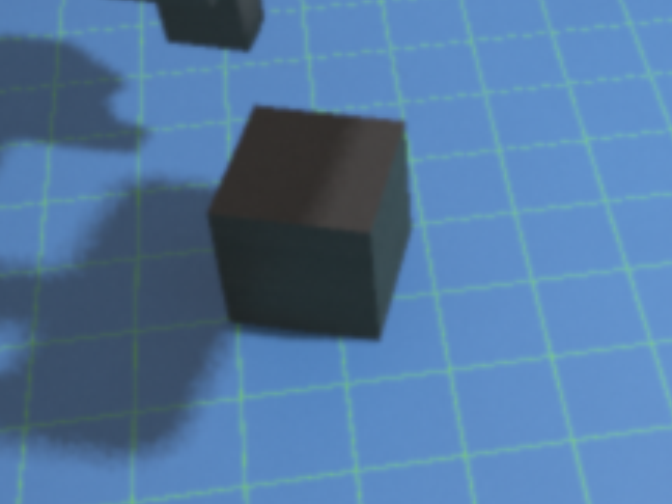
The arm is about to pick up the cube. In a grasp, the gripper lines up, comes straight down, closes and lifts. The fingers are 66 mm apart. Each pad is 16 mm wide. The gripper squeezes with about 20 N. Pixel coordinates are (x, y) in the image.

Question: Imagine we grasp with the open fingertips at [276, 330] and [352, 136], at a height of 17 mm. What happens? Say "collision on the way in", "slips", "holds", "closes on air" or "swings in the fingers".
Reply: holds
